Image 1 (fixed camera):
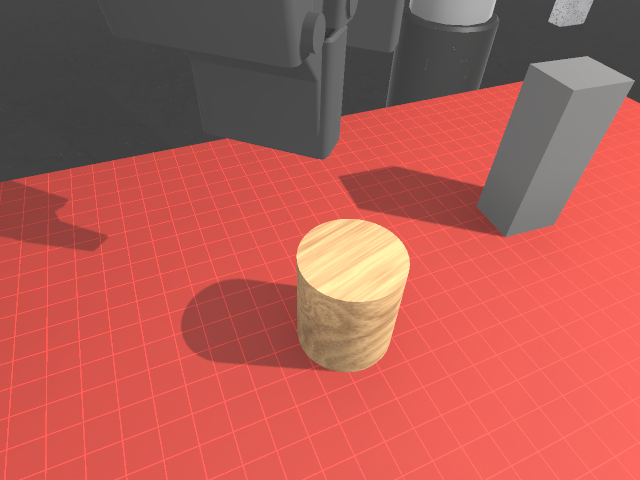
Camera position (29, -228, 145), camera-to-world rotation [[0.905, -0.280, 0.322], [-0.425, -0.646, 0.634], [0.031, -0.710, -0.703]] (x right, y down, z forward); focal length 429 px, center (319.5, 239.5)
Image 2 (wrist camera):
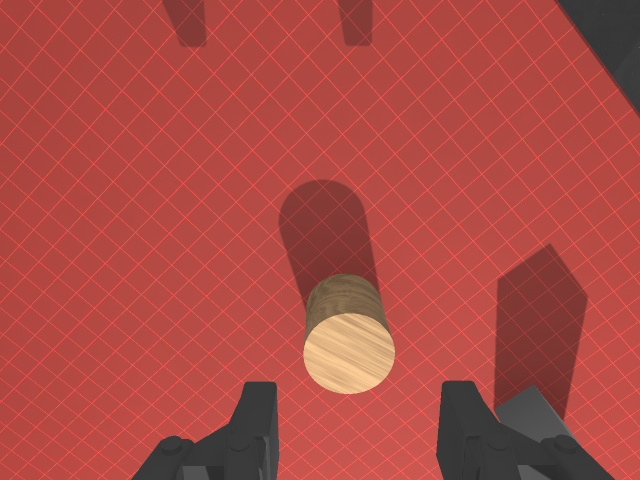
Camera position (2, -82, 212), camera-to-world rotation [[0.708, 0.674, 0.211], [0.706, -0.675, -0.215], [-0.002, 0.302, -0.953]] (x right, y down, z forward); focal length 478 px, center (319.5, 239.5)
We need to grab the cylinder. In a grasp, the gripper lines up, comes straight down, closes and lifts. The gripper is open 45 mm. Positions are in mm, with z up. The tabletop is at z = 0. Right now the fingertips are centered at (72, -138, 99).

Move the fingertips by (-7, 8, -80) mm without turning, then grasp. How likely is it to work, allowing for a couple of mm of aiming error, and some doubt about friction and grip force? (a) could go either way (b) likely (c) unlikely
a

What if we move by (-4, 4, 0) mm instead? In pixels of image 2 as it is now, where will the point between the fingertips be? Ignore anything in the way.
(357, 403)

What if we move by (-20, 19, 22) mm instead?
(364, 381)
